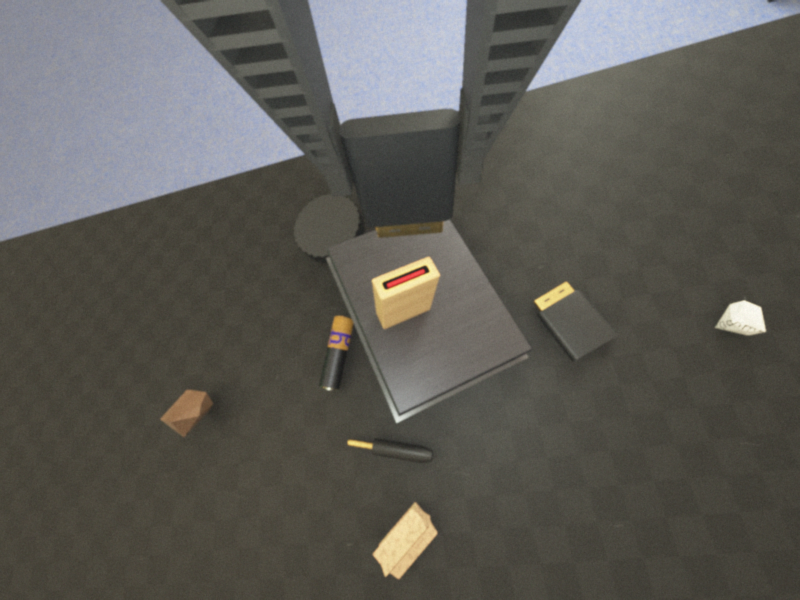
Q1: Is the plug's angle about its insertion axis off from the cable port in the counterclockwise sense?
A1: No.
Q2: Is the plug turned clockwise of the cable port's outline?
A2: Yes.
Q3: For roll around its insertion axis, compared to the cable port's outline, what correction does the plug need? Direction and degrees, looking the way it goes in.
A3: Counterclockwise 23.1°
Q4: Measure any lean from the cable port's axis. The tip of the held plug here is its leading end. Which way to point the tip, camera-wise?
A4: Away from the camera.
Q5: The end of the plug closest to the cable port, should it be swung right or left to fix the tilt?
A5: It should be swung left.
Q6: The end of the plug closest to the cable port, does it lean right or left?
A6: It leans right.
